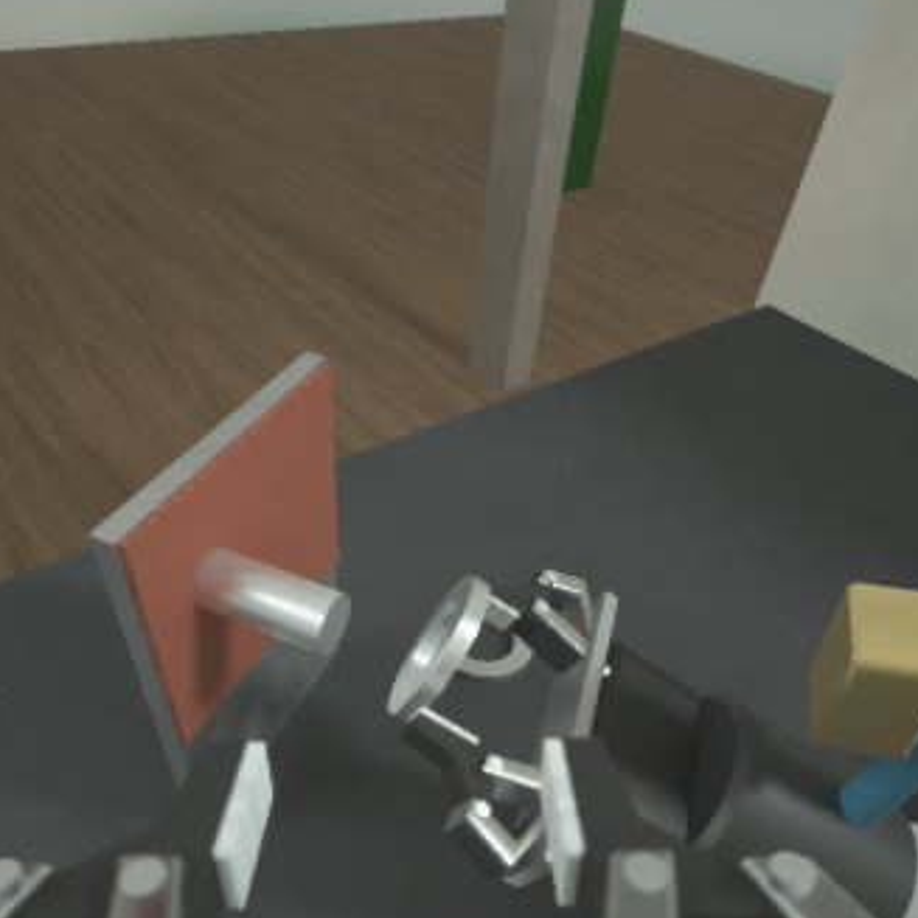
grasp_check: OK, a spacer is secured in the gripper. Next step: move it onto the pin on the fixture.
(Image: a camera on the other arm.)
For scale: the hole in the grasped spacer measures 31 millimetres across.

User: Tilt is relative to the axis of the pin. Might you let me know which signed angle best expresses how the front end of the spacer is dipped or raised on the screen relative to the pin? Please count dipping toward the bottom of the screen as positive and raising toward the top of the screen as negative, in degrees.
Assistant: -10°

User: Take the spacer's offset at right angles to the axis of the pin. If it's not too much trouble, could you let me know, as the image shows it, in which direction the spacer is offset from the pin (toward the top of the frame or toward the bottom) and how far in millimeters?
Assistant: Toward the top of the frame, 5.3 mm

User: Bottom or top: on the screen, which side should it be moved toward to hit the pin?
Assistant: bottom

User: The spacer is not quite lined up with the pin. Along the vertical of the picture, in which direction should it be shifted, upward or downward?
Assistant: Downward

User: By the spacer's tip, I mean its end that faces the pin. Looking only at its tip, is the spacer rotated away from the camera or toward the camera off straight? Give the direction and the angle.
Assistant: Toward the camera, 24°

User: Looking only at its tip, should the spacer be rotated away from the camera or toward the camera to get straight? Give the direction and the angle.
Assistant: Away from the camera, 24°

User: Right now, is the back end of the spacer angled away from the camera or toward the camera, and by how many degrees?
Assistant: Away from the camera, 24 degrees
